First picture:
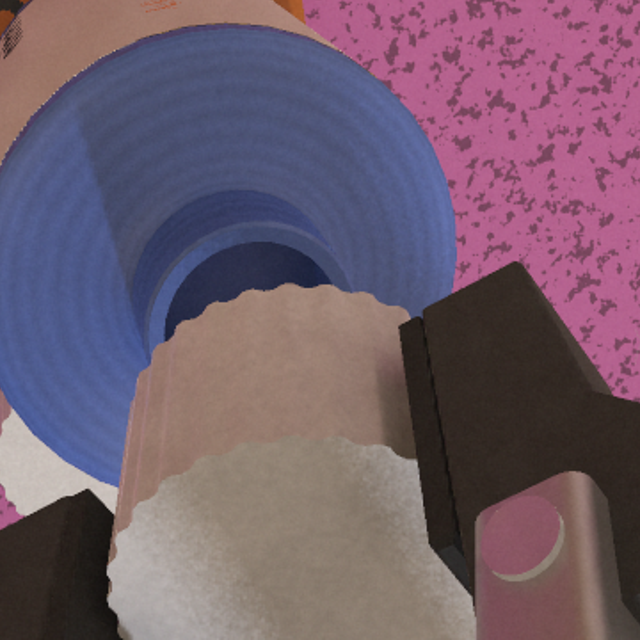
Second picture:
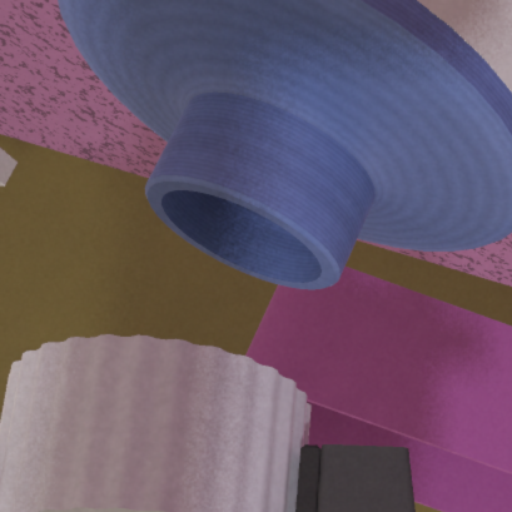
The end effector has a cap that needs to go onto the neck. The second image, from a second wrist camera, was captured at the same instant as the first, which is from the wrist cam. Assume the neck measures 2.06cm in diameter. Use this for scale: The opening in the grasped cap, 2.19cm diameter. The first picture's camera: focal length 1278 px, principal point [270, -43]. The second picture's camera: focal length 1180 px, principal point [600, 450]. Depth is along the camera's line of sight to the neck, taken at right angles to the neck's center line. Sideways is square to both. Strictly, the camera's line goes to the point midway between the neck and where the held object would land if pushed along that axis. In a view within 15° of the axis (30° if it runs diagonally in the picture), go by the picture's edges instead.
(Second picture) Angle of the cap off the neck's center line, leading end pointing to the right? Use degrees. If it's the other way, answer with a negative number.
-16
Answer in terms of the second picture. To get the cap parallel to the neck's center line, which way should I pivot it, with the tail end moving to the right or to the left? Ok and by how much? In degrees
Left, 16°
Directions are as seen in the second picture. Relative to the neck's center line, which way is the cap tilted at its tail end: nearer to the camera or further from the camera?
Nearer
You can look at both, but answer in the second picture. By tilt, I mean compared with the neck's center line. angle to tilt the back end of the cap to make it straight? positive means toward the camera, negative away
-12°
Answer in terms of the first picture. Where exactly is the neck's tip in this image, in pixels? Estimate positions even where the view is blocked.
[253, 328]
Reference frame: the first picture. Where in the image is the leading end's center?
[301, 424]
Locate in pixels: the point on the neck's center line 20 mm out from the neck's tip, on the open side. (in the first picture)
[304, 432]
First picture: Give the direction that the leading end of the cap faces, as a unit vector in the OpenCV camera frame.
[0.00, -0.39, 0.92]
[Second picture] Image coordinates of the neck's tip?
[242, 238]
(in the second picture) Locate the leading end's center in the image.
[165, 398]
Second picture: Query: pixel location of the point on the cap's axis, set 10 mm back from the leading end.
[153, 495]
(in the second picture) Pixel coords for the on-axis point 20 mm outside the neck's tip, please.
[158, 415]
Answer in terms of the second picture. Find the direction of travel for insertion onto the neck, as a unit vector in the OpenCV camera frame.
[0.32, -0.90, 0.29]
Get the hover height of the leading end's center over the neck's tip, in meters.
0.0182 m
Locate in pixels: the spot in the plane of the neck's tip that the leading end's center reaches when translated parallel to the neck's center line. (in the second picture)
[242, 237]
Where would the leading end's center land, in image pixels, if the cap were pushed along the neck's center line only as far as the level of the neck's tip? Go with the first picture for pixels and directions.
[255, 331]
